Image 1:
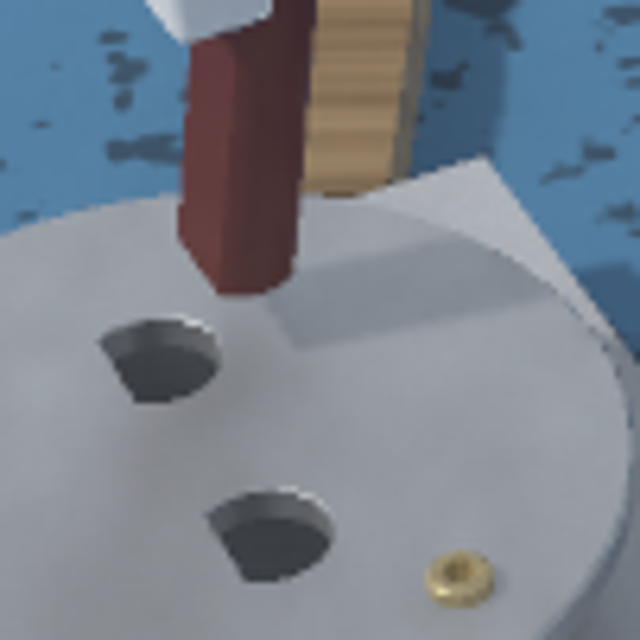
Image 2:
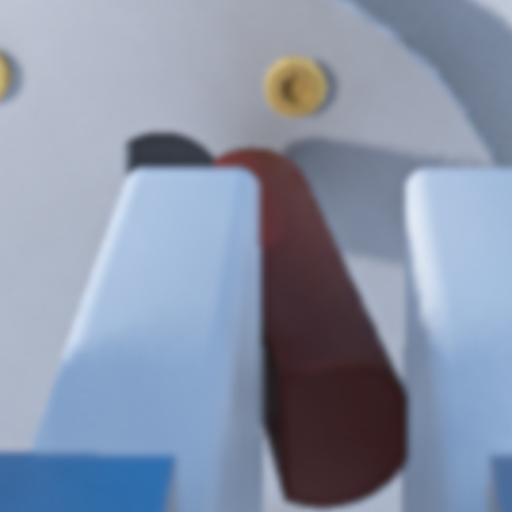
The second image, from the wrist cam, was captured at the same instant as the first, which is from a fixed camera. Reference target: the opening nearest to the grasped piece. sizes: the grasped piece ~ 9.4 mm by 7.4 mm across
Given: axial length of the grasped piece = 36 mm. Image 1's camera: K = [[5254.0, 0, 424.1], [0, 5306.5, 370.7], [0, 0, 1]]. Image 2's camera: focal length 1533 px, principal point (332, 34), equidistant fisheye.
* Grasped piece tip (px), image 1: (230, 262)
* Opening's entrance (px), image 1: (154, 359)
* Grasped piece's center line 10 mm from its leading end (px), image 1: (239, 146)
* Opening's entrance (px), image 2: (163, 191)
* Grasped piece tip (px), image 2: (249, 204)
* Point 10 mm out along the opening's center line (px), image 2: (149, 239)
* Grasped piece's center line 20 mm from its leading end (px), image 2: (289, 317)
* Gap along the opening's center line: 5 mm
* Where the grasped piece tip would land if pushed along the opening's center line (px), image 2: (253, 179)
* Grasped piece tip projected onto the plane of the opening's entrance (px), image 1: (238, 321)

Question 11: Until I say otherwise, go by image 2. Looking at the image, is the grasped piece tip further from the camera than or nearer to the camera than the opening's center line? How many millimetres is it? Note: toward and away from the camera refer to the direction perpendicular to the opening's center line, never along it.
3 mm nearer
